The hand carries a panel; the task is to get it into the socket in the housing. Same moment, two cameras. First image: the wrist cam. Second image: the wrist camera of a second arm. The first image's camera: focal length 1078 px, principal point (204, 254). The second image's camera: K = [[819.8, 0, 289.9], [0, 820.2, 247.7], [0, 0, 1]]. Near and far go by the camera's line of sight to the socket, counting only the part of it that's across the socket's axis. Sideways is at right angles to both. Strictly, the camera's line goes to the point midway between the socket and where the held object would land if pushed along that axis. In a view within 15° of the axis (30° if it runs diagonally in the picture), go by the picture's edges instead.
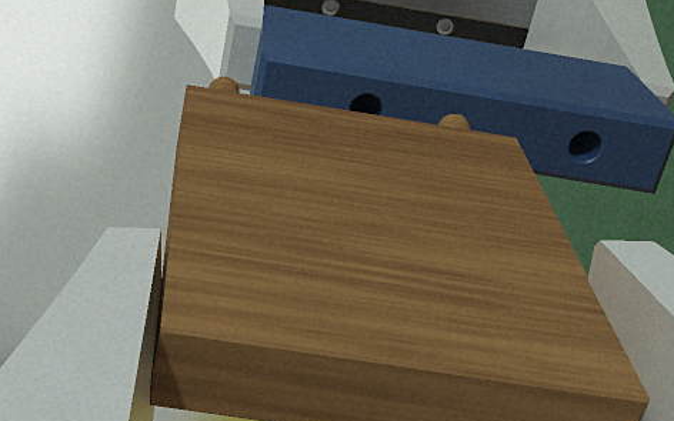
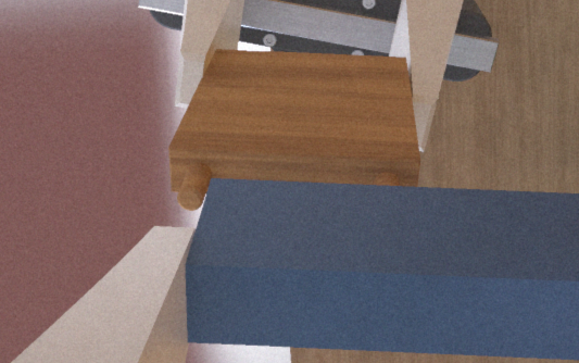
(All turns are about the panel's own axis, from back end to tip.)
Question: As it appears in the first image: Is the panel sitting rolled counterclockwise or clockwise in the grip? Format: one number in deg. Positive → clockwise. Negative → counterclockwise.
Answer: +8.1
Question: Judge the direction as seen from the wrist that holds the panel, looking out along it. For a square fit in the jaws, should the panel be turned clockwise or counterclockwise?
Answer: Counterclockwise
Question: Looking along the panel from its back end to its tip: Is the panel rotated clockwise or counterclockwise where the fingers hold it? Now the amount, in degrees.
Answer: Clockwise, 8.1°
